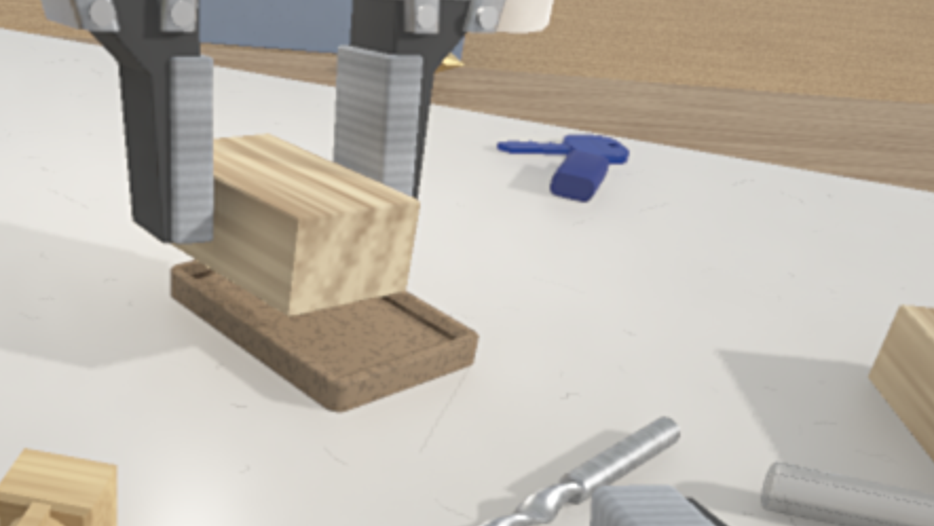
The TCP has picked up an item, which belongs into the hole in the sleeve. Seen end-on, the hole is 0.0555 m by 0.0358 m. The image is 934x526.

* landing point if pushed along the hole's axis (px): x=269, y=306
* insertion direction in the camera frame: [-0.10, 0.81, 0.57]
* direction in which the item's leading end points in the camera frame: [-0.11, 0.85, 0.51]
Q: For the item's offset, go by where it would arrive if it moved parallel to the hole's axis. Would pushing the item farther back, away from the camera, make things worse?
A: No
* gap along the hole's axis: 11.2 mm
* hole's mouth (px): x=321, y=299
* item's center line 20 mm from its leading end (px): x=282, y=172
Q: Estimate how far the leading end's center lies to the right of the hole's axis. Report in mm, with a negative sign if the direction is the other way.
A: -11.7
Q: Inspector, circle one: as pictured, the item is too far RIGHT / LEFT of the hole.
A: Left
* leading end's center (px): x=273, y=261
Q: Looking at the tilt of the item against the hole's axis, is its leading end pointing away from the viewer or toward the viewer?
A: toward
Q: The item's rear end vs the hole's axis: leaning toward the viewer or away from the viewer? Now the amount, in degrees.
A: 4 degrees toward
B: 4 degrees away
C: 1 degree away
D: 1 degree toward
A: B
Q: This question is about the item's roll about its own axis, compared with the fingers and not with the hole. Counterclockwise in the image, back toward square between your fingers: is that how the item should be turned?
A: No
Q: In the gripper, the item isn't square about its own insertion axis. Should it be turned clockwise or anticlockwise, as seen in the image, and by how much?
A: clockwise, 13°
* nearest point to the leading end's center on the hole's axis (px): x=326, y=255
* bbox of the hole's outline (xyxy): [190, 241, 459, 372]
